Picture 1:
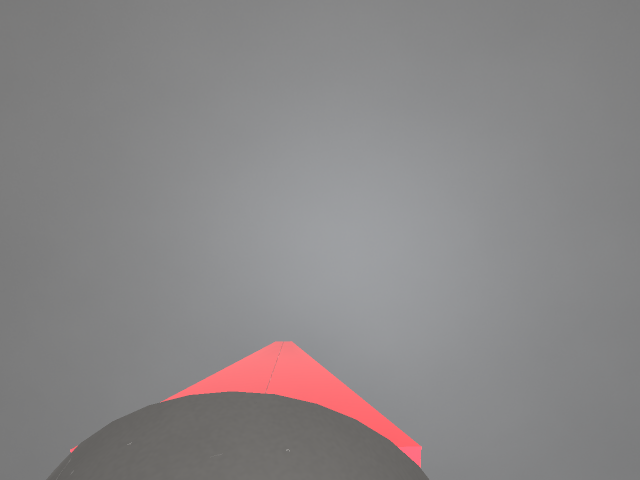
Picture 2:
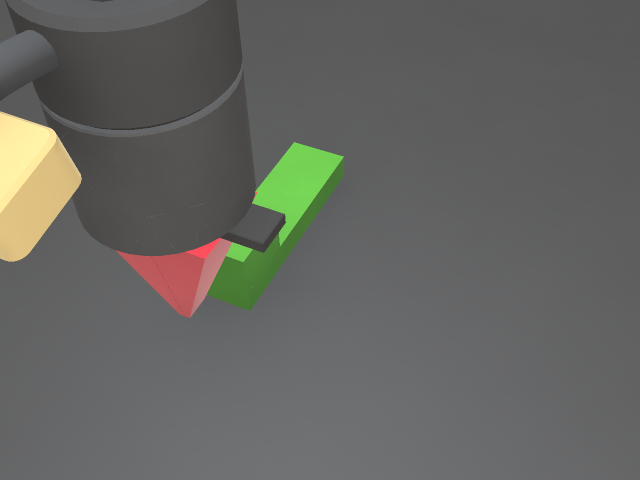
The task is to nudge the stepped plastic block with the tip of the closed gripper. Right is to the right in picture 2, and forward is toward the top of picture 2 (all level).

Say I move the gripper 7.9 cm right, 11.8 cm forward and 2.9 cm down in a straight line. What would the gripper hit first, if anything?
The stepped plastic block
